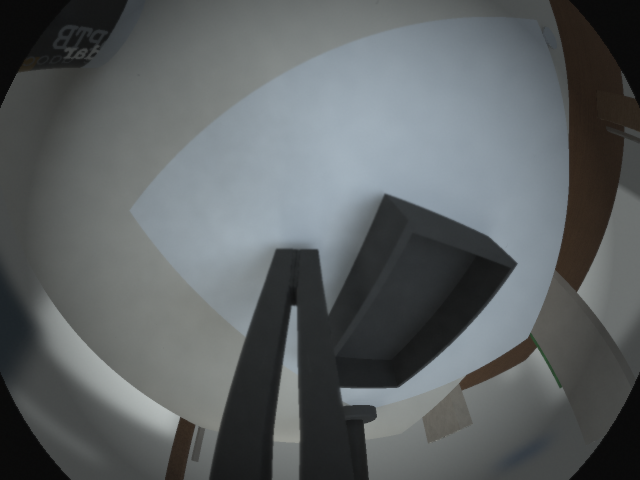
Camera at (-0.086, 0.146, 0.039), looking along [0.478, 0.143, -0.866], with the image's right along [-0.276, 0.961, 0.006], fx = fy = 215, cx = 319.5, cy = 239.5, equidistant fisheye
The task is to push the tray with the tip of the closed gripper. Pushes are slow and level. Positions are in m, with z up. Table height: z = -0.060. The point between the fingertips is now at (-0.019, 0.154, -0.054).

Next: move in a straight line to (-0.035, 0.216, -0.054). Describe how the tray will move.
It slides, and turns clockwise by about 30° (seen from above).

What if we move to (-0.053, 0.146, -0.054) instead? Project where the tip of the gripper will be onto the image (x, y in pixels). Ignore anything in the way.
(298, 197)

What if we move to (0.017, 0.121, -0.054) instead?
(236, 293)
